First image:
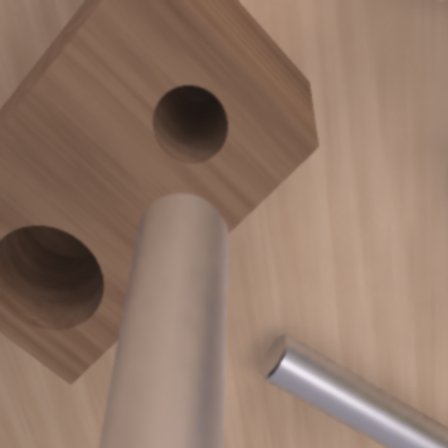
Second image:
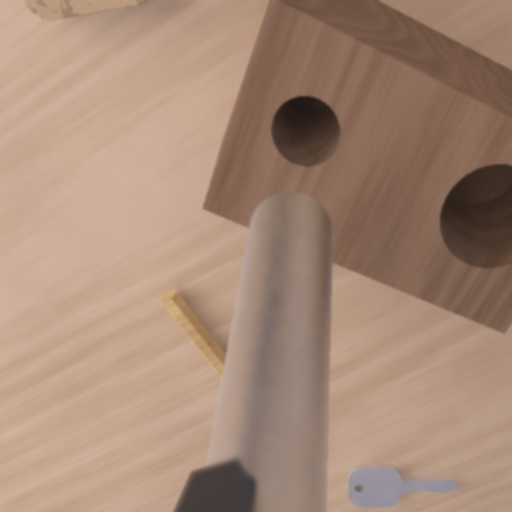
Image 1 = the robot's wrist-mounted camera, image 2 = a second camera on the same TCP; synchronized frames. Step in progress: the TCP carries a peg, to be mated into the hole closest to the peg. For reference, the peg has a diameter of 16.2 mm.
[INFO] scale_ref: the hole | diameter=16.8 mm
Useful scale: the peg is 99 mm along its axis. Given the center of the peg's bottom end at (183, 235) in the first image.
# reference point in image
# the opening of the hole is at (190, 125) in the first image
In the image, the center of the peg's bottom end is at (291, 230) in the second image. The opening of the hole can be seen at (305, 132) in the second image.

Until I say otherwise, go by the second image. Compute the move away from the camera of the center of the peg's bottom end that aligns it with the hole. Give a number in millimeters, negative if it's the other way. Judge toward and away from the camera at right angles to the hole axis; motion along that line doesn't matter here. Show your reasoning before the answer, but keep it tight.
The second image: tip at (291, 230), hole at (305, 132)
The first image: tip at (183, 235), hole at (190, 125)
Let g be the gap along the axis, d the offset away from the second image's camera, and s the offset to the right in the second image
s ≈ -0.5 mm
In the second image it looks 17.8 mm out along the axis: 0.35 g + 0.94 d = 17.8
In the first image it looks 17.9 mm out along the axis: 0.34 g - 0.32 d + 0.88 s = 17.9
Solving: g = 53.1 mm, d = -0.9 mm
=> +0.9
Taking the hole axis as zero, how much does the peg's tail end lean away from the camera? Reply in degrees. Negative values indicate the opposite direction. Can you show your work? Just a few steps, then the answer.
Tip at (291, 230)
50 mm back along its center line: (276, 380)
If it were straight, that would be at (273, 382)
The difference has a component of 2.6 px closer to the camera
At about 5.31 px/mm, that's 2.6 / 5.31 = 0.5 mm
Its tail end leans asin(0.5 / 50) = 1° that way, so its tip points farther from the camera
=> -1
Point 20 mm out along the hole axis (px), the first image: (185, 161)
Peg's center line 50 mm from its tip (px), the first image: (166, 402)
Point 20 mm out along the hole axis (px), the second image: (302, 166)
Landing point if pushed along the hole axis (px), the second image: (304, 127)
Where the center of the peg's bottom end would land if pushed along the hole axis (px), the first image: (195, 125)
